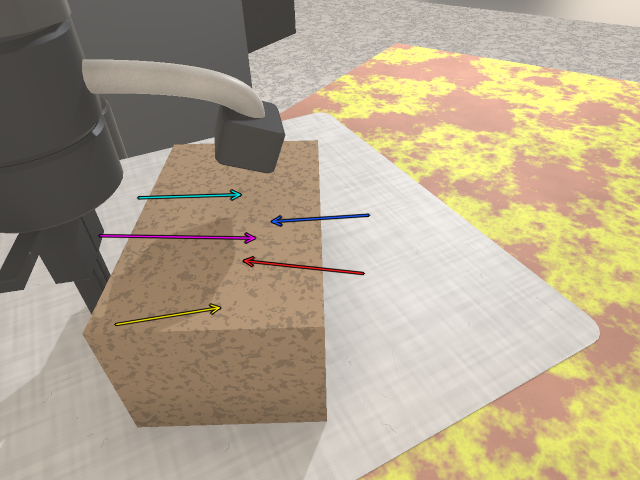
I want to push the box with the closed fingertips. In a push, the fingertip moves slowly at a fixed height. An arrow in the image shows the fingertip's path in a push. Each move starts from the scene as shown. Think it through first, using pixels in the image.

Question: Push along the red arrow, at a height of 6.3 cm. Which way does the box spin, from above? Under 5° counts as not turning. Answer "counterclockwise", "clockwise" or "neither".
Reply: Center of mass: (240, 264)
Path: (363, 273) to (244, 260)
Looking along the push, its line passes 2.1 cm left of the center of mass.
Pushing on the left turns it clockwise.
Answer: clockwise

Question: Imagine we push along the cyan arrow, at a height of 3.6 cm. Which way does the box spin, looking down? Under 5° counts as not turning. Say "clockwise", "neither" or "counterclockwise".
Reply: Center of mass: (240, 264)
Path: (138, 197) to (239, 194)
Looking along the push, its line passes 8.1 cm left of the center of mass.
Pushing on the left turns it clockwise.
Answer: clockwise
